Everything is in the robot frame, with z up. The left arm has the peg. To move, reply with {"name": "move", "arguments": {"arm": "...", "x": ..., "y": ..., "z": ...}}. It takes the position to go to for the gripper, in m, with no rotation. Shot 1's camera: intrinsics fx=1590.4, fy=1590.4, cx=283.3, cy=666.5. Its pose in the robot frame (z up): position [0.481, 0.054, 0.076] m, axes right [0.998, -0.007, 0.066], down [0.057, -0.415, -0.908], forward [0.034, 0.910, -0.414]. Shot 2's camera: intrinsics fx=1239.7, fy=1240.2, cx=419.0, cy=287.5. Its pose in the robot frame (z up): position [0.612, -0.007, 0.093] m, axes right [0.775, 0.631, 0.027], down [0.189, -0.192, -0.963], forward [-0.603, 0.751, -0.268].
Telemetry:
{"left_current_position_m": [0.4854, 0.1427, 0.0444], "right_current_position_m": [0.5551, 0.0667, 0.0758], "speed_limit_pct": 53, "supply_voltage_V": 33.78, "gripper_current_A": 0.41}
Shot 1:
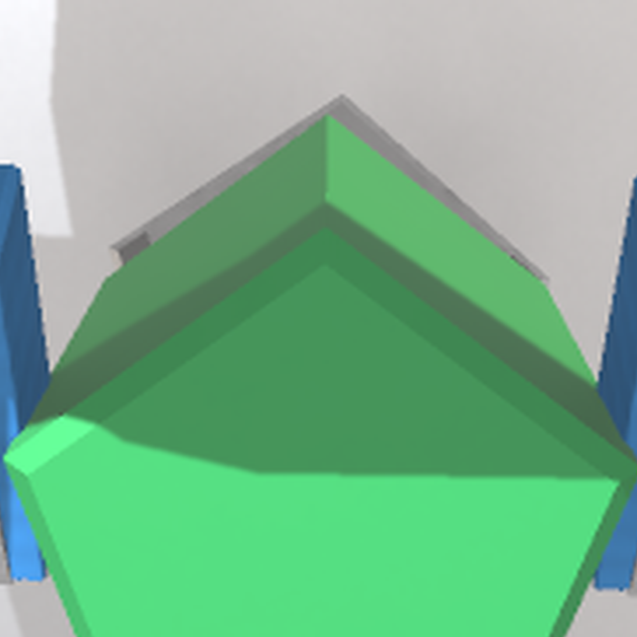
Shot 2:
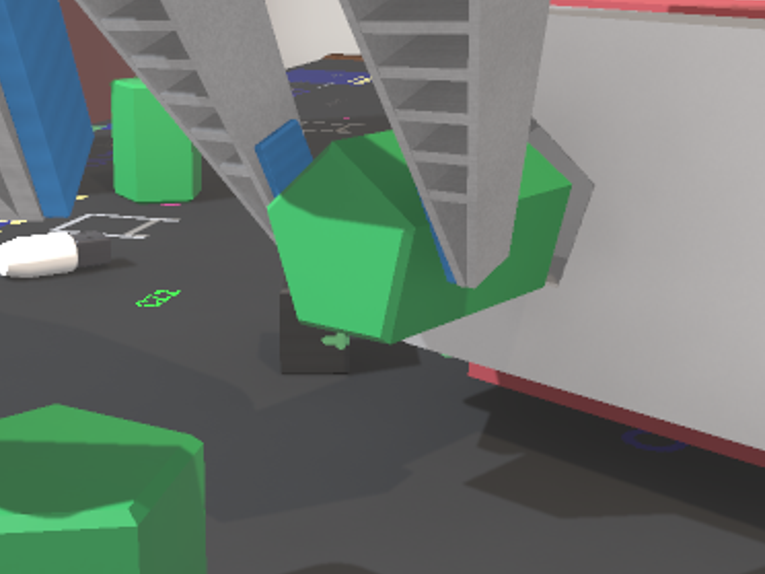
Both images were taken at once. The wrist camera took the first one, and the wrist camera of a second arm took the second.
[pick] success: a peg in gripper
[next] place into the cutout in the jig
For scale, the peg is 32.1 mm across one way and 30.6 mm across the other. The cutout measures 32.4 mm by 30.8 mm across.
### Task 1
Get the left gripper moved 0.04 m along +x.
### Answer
{"name": "move", "arguments": {"arm": "left", "x": 0.5254, "y": 0.1427, "z": 0.0444}}
